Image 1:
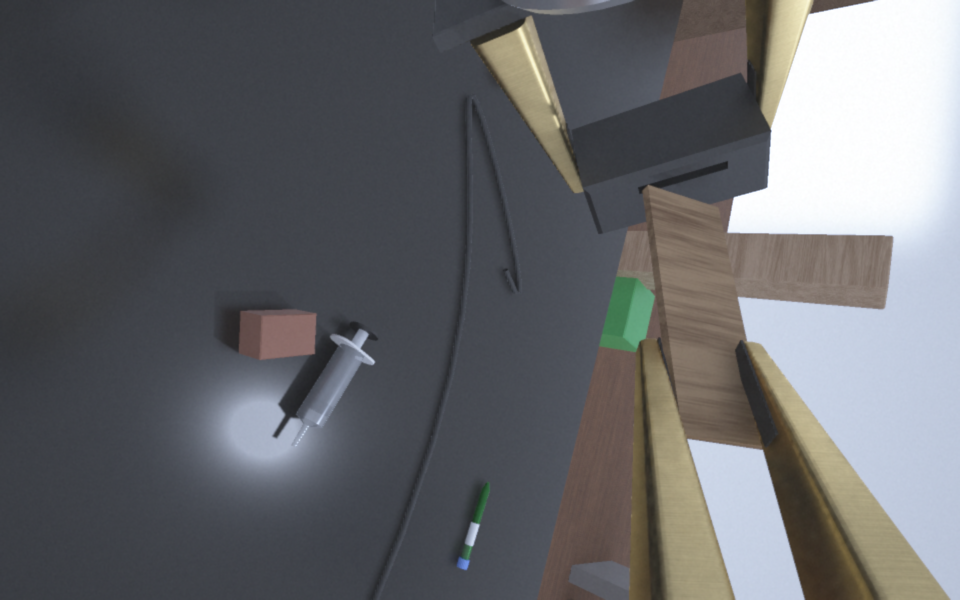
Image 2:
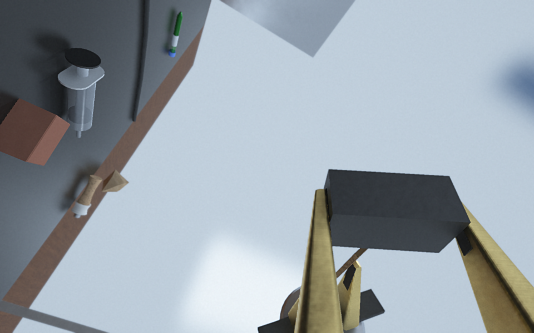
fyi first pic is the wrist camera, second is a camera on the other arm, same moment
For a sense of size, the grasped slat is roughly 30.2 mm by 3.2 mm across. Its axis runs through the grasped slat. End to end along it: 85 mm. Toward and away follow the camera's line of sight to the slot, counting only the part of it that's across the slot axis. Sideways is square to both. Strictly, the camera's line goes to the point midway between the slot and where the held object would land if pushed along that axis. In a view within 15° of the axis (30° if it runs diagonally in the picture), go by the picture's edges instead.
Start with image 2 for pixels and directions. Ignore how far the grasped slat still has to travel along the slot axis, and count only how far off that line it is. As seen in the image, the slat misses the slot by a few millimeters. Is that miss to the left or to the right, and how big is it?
To the left, 3.2 mm

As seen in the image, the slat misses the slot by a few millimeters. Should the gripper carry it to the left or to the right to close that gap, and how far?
To the right, 3.2 mm

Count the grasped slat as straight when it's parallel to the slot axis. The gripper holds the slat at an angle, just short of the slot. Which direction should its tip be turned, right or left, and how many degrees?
Left, 7 degrees
